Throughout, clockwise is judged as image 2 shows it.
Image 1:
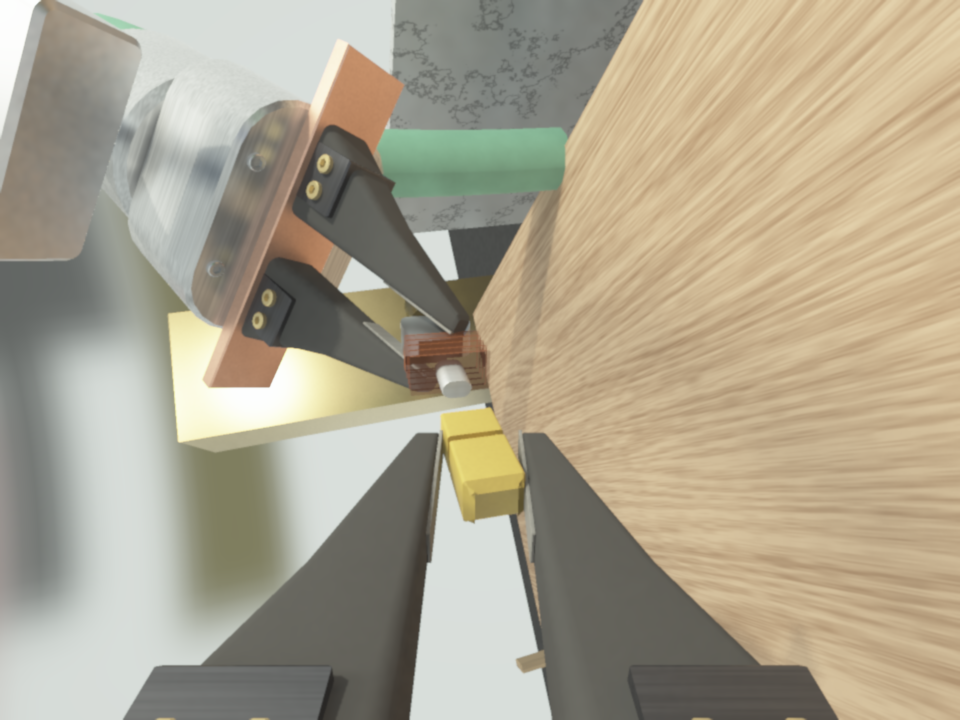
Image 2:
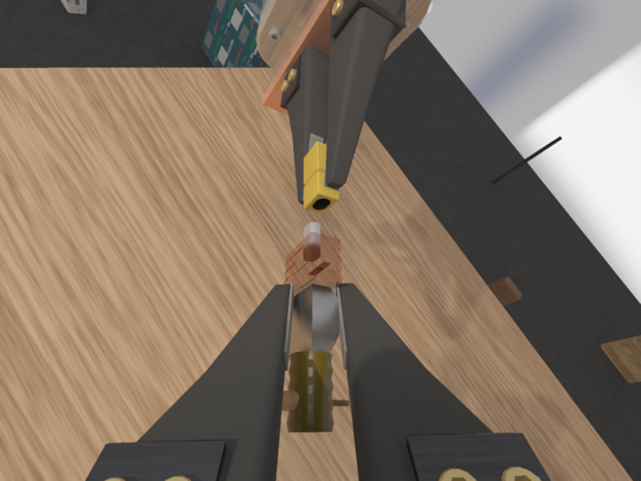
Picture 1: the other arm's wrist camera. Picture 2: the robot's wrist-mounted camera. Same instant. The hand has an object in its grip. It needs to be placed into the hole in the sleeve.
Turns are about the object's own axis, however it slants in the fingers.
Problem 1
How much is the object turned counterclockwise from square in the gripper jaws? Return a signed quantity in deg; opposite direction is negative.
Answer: -28
